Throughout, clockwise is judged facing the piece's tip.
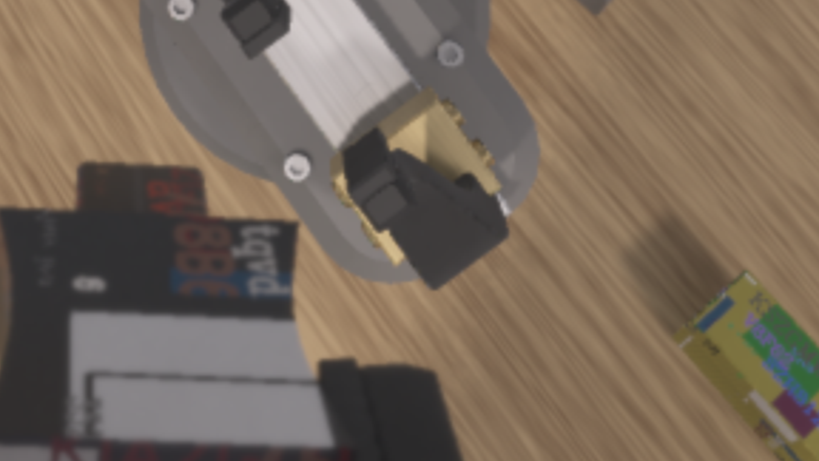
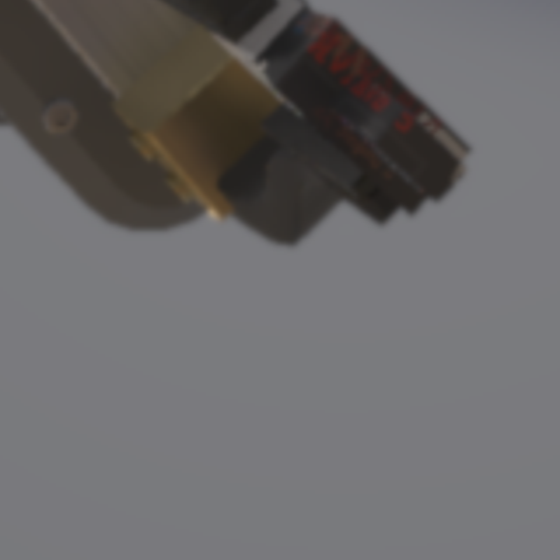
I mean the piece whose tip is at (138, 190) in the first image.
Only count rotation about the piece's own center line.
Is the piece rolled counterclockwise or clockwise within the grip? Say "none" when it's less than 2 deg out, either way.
Counterclockwise

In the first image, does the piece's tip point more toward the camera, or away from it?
Away
